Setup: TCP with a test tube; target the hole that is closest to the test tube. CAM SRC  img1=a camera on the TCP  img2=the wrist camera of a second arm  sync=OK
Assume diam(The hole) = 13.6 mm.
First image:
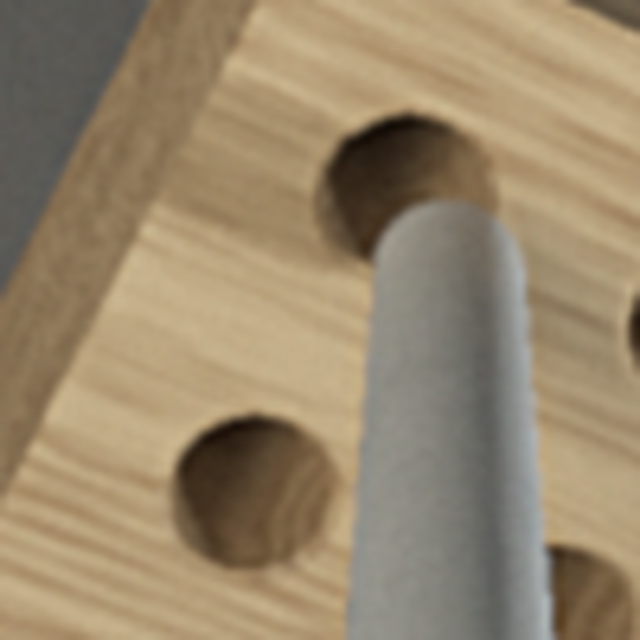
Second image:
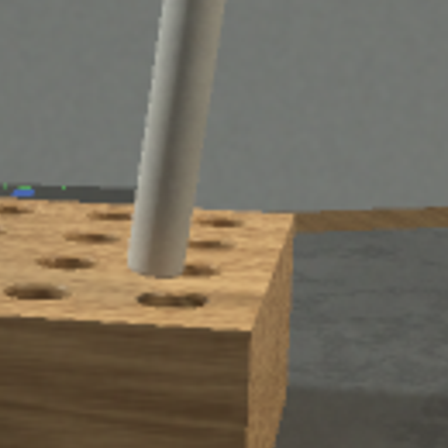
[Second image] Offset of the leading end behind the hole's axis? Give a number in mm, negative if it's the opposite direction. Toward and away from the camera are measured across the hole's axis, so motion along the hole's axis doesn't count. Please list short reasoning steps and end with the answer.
The second image: leading end at (154, 270), hole at (172, 299)
The first image: leading end at (448, 270), hole at (406, 197)
Let g be the gap along the axis, d the offset away from the second image's camera, and s the offset to the right in the second image
s ≈ -3.9 mm
In the second image it looks 6.0 mm out along the axis: 0.97 g + 0.25 d = 6.0
In the first image it looks 6.0 mm out along the axis: 0.43 g + 0.8 d - 0.42 s = 6.0
Solving: g = 5.5 mm, d = 2.5 mm
Answer: 2.5
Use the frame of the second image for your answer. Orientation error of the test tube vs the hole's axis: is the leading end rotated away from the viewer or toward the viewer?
Away
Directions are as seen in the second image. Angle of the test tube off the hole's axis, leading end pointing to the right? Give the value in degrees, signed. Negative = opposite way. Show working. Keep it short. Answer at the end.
Leading end at (154, 270)
50 mm back along its center line: (190, 29)
If it were straight, that would be at (159, 24)
The difference has a component of 30.5 px to the right
At about 5.08 px/mm, that's 30.5 / 5.08 = 6.0 mm
Its back end leans asin(6.0 / 50) = 7° that way, so its leading end points to the left
Answer: -7
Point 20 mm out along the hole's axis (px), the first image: (426, 317)
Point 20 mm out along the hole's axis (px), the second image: (175, 204)
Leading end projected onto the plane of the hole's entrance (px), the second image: (154, 296)
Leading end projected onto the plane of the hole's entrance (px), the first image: (442, 239)
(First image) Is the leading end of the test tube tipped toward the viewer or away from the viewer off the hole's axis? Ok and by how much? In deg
Away, 7°
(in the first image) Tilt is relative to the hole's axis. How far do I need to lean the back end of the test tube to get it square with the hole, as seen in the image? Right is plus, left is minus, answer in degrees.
4°
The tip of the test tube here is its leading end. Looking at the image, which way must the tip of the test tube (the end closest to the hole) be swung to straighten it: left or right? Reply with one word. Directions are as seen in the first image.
left
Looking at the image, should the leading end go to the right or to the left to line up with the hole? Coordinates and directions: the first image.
Left
